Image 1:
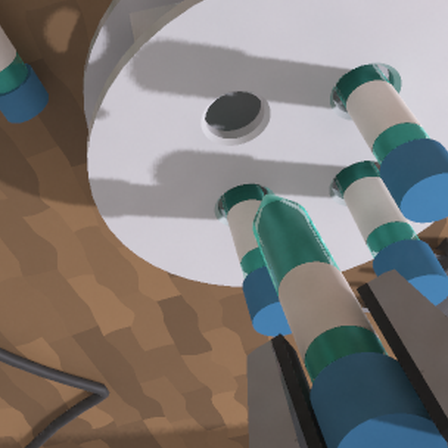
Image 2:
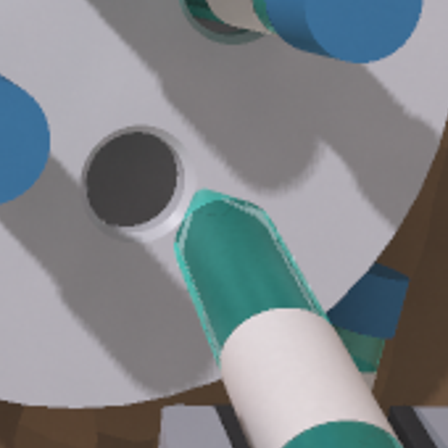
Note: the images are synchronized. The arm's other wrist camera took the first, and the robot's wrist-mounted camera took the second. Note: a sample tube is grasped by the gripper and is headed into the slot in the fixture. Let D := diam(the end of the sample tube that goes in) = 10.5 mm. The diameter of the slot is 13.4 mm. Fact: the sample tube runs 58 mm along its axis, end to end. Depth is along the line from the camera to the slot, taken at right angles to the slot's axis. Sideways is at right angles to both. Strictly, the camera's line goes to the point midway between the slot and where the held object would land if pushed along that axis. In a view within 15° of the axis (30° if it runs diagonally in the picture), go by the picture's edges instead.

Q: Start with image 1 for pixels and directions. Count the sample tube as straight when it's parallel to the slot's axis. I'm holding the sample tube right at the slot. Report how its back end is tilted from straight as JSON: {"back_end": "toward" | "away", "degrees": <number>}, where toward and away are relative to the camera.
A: {"back_end": "toward", "degrees": 16}

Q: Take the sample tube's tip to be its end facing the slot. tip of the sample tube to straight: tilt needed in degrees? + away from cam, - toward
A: -16°

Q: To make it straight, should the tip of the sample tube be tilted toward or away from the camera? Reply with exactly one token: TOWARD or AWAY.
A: TOWARD

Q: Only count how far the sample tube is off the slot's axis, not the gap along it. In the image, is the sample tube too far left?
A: No

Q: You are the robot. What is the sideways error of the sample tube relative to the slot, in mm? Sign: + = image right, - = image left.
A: +0.7 mm

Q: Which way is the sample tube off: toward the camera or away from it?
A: Away from the camera, 3.4 mm.
